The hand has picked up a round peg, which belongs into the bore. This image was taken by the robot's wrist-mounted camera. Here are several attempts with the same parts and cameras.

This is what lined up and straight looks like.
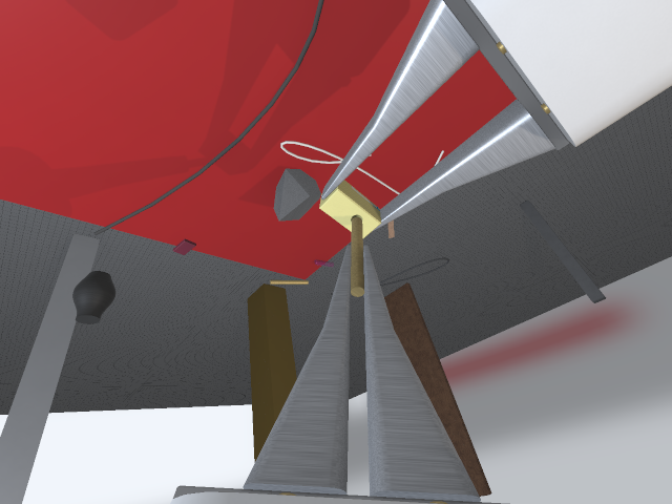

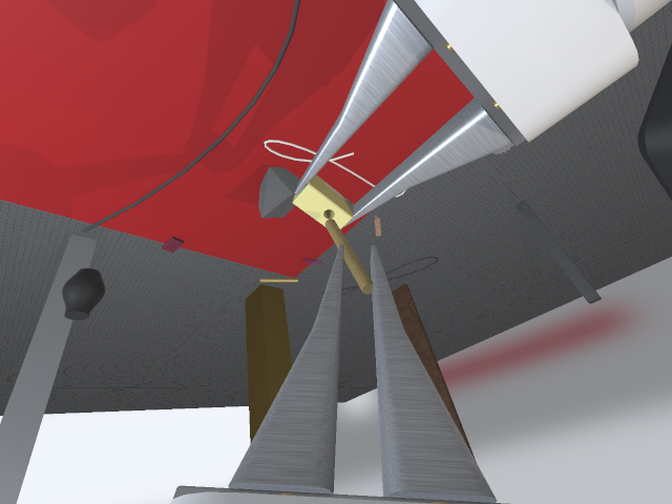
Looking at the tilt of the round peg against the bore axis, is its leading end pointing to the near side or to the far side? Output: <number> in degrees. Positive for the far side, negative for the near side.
3
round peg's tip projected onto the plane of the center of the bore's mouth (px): [331, 214]

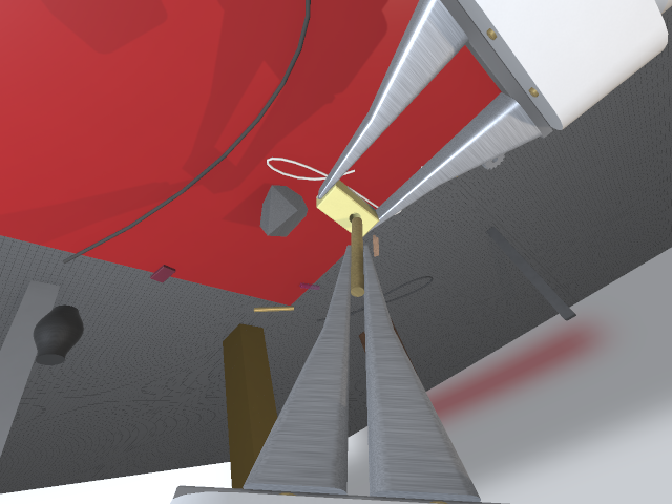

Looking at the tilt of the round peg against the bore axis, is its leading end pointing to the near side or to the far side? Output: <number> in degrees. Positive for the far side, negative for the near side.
-5
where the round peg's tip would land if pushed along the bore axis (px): [356, 221]

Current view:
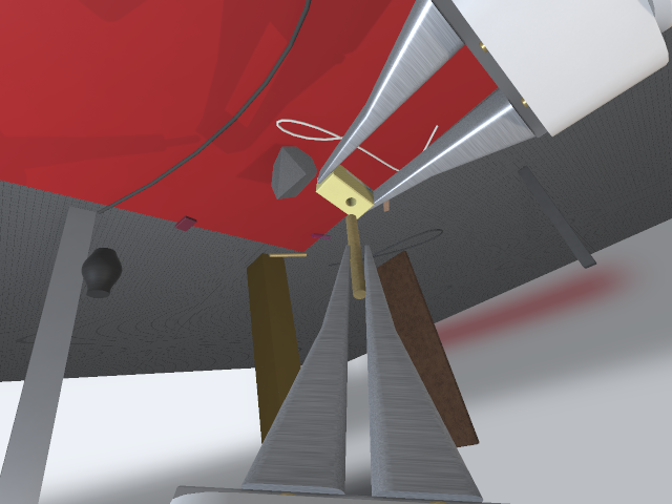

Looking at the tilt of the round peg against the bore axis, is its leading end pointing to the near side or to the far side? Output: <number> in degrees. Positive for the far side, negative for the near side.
2
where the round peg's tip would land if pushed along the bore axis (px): [351, 199]

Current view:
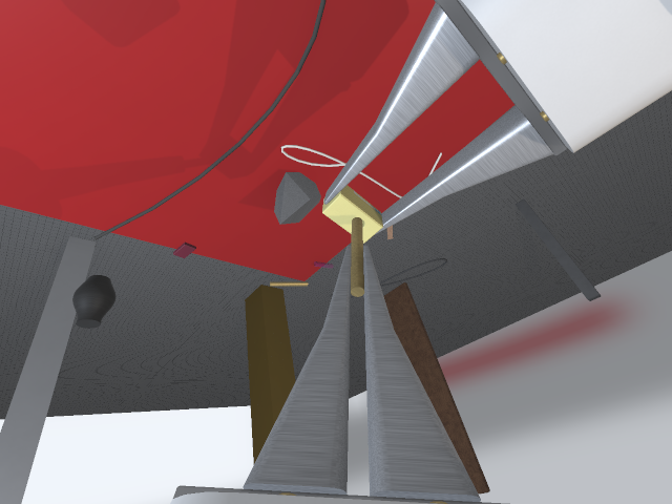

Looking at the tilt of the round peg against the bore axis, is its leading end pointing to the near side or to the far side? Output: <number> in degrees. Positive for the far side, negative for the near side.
0
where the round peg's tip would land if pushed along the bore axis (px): [356, 219]
